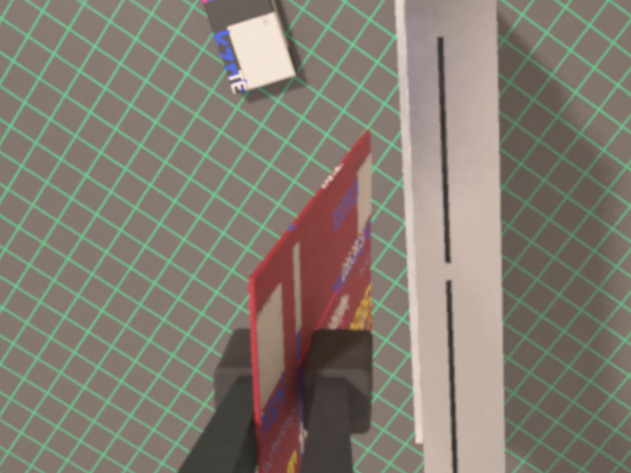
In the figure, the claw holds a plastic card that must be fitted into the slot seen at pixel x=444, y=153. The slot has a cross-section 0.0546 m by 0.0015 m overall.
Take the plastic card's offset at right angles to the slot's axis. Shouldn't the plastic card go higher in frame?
Yes
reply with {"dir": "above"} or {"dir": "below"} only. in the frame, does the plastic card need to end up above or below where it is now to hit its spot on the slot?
{"dir": "above"}
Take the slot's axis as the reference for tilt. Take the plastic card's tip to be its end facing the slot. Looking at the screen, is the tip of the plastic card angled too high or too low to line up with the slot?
Too high
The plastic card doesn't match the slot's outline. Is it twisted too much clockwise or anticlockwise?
clockwise
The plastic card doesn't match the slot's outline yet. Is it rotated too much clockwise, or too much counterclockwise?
It's rotated too much clockwise.
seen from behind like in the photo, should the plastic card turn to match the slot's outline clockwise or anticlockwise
anticlockwise
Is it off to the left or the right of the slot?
left
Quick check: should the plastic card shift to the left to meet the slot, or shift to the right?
It should shift to the right.
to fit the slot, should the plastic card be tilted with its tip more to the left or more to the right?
left
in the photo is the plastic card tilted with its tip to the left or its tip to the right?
right
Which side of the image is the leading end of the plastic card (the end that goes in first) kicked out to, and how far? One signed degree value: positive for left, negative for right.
-9°
